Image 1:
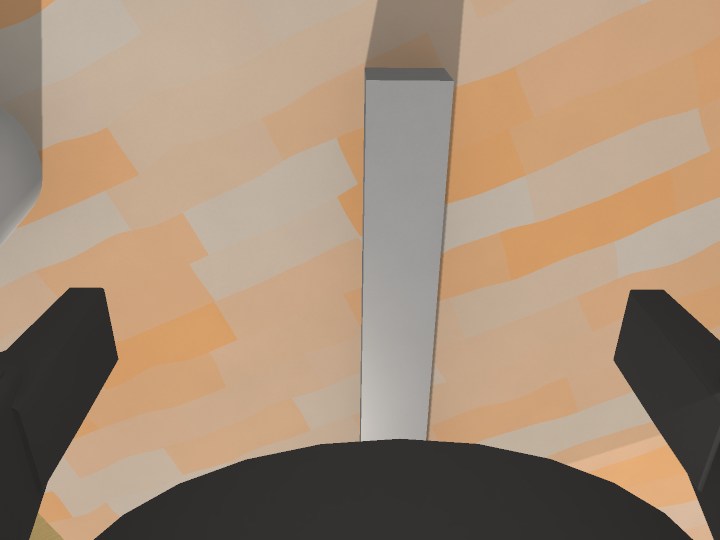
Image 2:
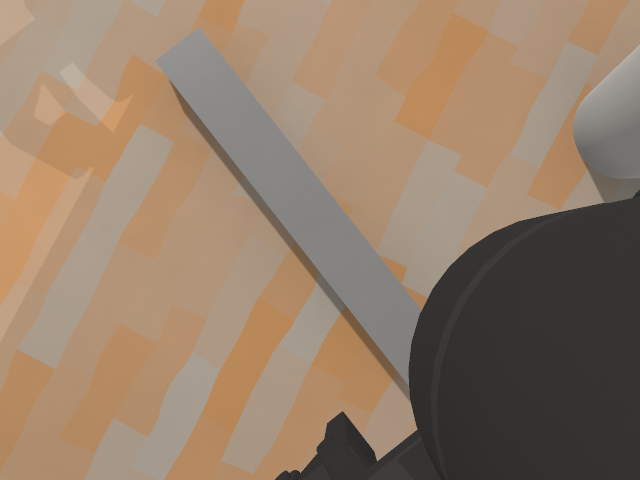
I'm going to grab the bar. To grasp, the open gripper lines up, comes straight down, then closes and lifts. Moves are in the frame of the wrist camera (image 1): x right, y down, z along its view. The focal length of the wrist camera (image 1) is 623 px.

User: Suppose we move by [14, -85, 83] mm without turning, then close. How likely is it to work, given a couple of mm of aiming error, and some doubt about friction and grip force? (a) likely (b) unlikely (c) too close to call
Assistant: c

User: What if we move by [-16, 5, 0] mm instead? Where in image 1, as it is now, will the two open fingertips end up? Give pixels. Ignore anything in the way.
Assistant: [29, 351] and [539, 352]

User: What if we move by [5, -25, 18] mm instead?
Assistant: [167, 205] and [611, 208]
